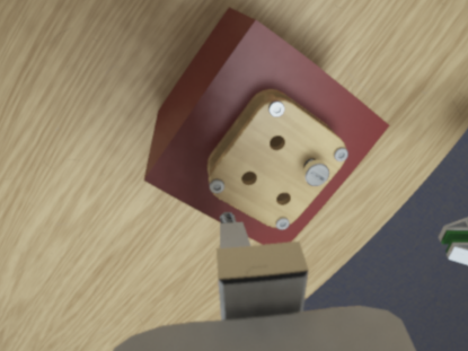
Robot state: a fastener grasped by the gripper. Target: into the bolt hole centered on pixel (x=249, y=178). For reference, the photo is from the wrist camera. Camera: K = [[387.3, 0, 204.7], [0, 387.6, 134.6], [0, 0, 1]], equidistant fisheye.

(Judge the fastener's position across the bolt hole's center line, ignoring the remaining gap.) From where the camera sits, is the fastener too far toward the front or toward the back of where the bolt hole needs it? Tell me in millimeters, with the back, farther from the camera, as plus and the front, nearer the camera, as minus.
+1.1 mm
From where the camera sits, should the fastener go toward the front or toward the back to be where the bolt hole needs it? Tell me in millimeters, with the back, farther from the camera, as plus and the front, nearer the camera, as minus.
-1.1 mm
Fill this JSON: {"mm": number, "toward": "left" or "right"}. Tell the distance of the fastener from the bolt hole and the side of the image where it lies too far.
{"mm": 13.1, "toward": "left"}
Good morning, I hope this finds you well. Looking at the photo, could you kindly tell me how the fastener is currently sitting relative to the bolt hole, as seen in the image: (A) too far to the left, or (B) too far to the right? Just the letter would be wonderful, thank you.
A
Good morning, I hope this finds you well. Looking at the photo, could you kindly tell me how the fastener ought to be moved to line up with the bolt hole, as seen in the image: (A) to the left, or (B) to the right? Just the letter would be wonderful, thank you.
B
